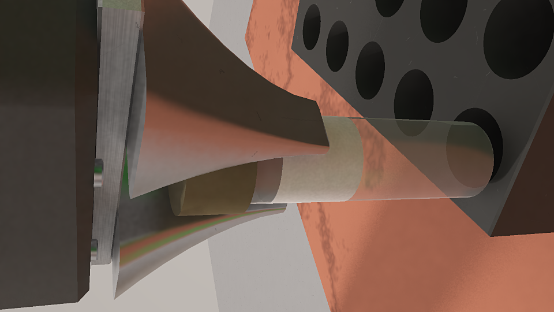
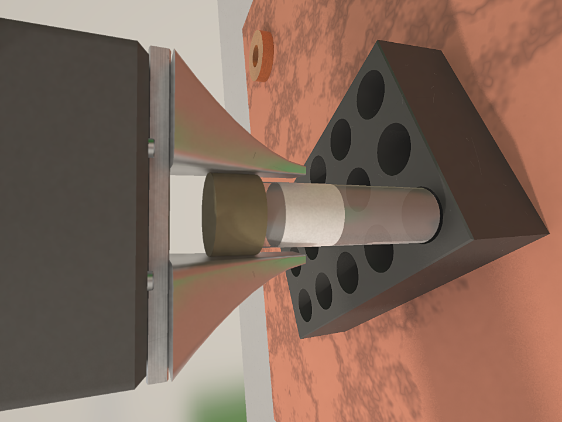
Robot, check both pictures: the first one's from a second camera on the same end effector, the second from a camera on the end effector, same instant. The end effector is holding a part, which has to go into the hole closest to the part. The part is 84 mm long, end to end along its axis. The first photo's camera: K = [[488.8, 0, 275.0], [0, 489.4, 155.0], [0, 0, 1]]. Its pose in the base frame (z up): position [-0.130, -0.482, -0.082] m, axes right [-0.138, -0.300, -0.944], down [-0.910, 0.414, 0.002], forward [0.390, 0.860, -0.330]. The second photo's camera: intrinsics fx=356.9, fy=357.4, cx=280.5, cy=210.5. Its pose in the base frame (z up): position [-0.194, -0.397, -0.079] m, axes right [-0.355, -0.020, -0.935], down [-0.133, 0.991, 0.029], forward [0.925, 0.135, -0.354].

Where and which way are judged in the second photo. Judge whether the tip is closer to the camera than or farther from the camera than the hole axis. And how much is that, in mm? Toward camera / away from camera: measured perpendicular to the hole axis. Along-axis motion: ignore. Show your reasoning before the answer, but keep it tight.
The second photo: tip at (420, 215), hole at (420, 215)
The first photo: tip at (467, 159), hole at (472, 147)
Let g be the gap along the axis, d the offset away from the second photo's camera, and s the offset downward in the second photo
s ≈ 0.0 mm
In the second photo it looks 0.1 mm out along the axis: 0.74 g + 0.67 d = 0.1
In the first photo it looks 3.4 mm across the axis (down is positive): -0.81 d + 0.58 s = 3.4
Solving: g = 3.9 mm, d = -4.2 mm
Answer: 4.2 mm closer

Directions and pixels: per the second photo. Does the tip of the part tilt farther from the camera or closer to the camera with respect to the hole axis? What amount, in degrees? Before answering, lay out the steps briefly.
Tip at (420, 215)
50 mm back along its center line: (306, 214)
If it were straight, that would be at (305, 220)
The difference has a component of 0.8 px closer to the camera
At about 1.21 px/mm, that's 0.8 / 1.21 = 0.7 mm
Its rear end leans asin(0.7 / 50) = 1° that way, so its tip points farther from the camera
Answer: 1° farther

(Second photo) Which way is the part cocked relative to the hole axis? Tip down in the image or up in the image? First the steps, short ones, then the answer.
Tip at (420, 215)
50 mm back along its center line: (306, 214)
If it were straight, that would be at (305, 220)
The difference has a component of 5.3 px up in the image
At about 2.9 px/mm, that's 5.3 / 2.9 = 1.8 mm
Its rear end leans asin(1.8 / 50) = 2° that way, so its tip points down in the image
Answer: Down
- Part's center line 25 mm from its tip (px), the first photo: (394, 159)
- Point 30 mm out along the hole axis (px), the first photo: (384, 147)
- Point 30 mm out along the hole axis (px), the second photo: (358, 217)
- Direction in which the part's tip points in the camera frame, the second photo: [0.93, 0.01, 0.37]
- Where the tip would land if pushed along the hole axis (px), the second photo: (428, 215)
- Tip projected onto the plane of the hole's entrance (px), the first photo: (478, 159)
